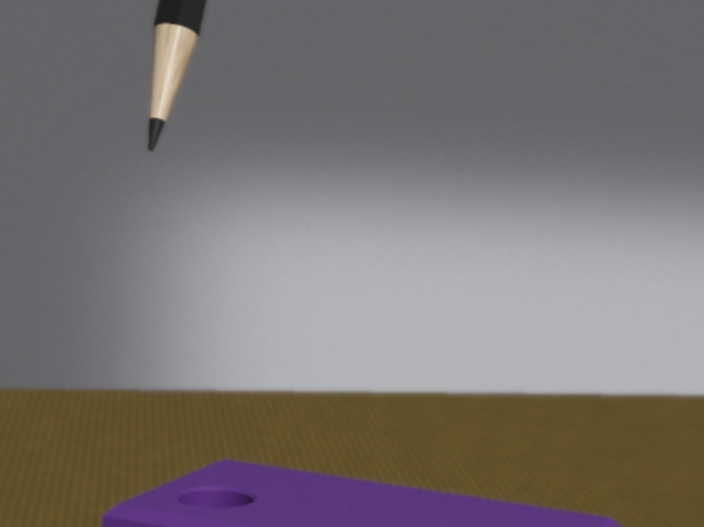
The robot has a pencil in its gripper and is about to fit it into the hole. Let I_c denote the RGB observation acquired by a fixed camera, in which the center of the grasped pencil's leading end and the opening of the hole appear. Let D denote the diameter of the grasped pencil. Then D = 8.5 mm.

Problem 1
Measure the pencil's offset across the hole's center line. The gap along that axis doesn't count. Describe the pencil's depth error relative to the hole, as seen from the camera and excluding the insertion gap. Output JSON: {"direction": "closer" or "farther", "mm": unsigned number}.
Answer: {"direction": "farther", "mm": 19.7}
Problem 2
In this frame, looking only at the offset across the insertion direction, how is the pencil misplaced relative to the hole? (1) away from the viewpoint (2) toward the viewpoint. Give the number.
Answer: 1
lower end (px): [150, 150]
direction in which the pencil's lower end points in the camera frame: [-0.15, 0.94, -0.31]
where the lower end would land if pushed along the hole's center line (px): [141, 463]
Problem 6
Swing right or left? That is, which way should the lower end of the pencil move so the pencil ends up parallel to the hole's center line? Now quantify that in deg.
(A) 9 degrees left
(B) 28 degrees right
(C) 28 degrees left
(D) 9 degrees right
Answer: D
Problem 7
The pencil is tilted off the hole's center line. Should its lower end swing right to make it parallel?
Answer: yes
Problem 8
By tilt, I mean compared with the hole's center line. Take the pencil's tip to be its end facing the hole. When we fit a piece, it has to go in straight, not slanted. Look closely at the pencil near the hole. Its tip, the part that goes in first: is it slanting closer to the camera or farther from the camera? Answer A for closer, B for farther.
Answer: A
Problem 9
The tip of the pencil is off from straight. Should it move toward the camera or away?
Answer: away
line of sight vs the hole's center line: 75 degrees
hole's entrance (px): [215, 496]
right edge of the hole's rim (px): [253, 497]
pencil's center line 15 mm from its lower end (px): [169, 63]
